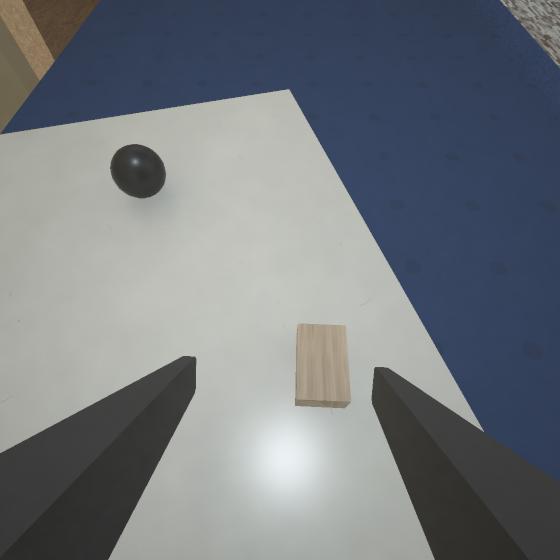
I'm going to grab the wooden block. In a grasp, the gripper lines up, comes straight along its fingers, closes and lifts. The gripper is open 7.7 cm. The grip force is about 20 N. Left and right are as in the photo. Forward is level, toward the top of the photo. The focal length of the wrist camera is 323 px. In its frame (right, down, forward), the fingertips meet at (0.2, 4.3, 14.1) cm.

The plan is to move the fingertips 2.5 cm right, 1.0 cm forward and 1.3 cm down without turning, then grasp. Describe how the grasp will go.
It's held firmly, and lifts cleanly.

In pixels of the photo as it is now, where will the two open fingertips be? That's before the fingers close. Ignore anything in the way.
(256, 359) and (414, 368)

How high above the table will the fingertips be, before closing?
1.3 cm
